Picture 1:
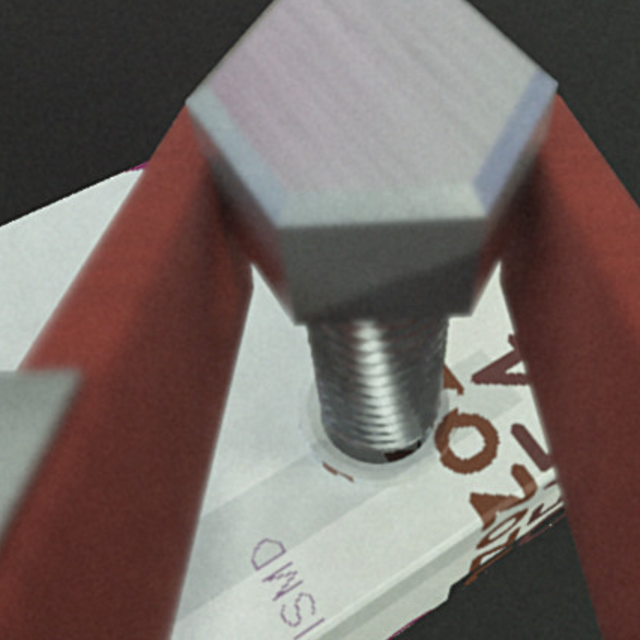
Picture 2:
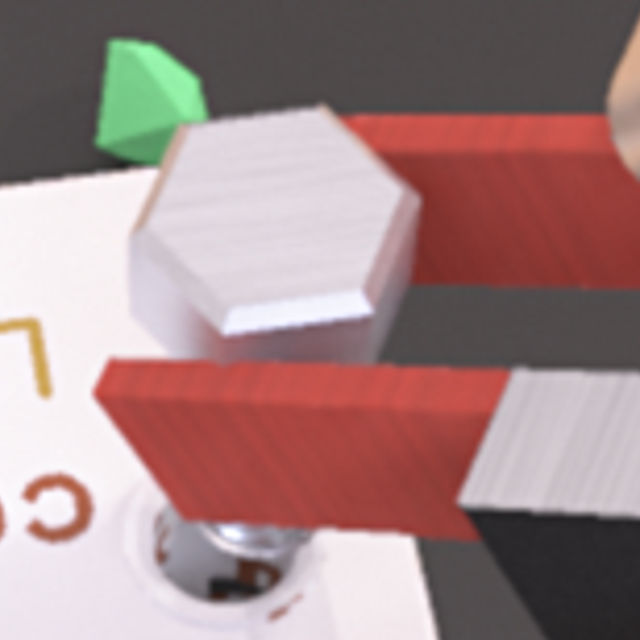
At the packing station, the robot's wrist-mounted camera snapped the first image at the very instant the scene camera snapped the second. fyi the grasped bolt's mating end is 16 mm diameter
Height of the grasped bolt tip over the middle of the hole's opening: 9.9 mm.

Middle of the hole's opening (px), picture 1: (378, 402)
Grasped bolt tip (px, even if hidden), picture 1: (379, 396)
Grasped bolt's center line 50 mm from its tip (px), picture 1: (373, 132)
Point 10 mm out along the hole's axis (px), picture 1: (378, 369)
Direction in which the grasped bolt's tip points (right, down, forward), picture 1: [0.01, 0.59, 0.81]
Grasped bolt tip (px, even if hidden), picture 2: (259, 497)
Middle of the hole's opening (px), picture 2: (225, 532)
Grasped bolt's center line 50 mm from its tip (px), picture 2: (273, 243)
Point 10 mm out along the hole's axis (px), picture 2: (227, 486)
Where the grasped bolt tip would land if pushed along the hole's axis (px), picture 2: (257, 543)
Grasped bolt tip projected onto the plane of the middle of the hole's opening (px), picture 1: (379, 427)
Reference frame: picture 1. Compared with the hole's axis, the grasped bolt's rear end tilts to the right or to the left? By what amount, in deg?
Left, 1 deg
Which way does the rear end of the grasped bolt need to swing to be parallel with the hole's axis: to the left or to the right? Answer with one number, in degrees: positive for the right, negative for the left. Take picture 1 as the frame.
1
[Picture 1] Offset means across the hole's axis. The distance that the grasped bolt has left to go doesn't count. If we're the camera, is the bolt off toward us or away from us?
toward us
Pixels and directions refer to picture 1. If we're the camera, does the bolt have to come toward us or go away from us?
away from us
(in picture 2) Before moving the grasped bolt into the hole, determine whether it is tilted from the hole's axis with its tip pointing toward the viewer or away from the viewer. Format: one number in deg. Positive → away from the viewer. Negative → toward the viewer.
1
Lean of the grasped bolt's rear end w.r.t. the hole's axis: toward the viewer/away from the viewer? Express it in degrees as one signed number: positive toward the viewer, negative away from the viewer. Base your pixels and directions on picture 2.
1
